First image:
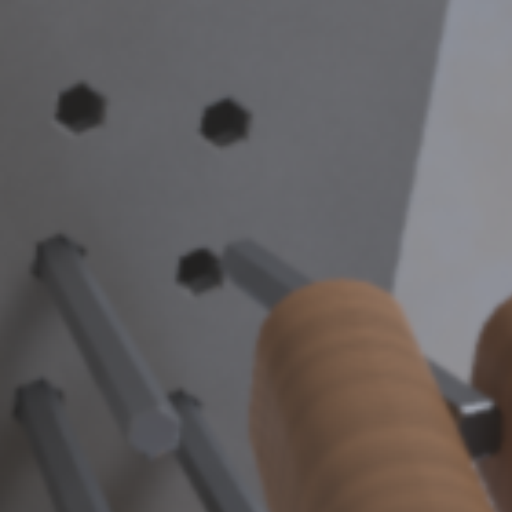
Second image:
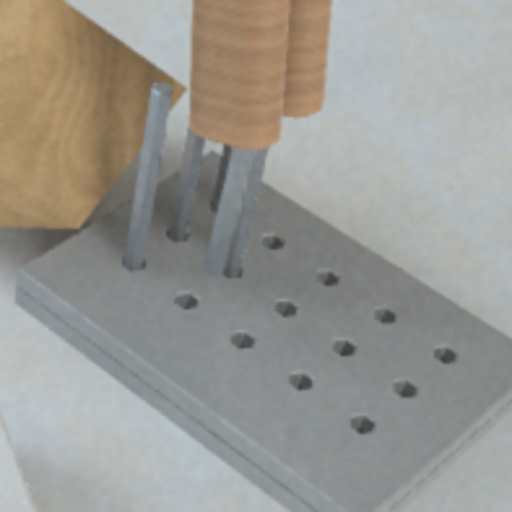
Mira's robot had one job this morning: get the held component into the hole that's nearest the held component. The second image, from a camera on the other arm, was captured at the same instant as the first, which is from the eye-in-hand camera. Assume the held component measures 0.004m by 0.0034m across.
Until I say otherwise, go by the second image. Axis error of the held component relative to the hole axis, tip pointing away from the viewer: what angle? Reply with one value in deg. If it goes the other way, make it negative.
5
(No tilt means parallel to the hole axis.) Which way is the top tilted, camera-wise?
Toward the camera.
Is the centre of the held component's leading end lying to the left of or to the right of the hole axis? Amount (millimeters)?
right, 3.6 mm
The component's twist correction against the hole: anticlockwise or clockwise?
The twist correction is anticlockwise.
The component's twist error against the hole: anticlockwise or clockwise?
The twist error is clockwise.
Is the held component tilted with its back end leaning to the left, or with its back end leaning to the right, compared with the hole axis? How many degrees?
right, 1 degree
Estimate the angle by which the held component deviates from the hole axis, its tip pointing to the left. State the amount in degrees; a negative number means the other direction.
1
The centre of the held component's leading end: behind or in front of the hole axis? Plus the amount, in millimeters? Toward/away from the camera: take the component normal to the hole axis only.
in front, 2.5 mm
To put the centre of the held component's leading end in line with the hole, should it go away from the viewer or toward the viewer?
away
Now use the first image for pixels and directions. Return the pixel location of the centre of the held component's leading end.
(239, 260)
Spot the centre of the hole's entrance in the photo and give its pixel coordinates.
(199, 273)
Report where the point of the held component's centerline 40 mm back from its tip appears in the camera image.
(443, 405)
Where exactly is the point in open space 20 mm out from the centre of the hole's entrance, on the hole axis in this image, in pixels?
(259, 347)
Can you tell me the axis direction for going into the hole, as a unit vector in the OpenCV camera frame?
[-0.09, -0.29, 0.95]
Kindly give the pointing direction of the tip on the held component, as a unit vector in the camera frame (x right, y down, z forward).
[-0.15, -0.23, 0.96]
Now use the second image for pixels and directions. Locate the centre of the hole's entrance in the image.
(187, 300)
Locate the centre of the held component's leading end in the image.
(213, 270)
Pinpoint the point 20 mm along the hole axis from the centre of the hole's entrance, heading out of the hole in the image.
(203, 218)
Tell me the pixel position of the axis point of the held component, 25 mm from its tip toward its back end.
(239, 169)
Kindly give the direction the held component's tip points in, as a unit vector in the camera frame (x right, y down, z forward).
[-0.07, 0.64, 0.77]
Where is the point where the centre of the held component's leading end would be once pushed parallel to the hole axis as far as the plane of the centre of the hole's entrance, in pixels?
(204, 313)
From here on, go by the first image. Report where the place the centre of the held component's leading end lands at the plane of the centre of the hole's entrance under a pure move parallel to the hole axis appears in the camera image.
(209, 225)
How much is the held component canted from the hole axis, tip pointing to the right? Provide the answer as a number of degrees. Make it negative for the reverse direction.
-4
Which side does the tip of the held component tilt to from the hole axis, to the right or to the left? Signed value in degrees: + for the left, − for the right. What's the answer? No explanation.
4
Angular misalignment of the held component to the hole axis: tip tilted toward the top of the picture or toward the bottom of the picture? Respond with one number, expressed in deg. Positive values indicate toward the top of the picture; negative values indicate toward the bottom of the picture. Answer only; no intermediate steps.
-3
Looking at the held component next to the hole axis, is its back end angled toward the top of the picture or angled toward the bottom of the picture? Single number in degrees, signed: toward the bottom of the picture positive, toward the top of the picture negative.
-3
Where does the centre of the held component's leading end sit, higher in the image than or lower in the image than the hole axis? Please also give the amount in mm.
higher, 4.4 mm
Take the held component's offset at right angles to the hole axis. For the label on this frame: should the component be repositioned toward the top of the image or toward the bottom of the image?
Bottom
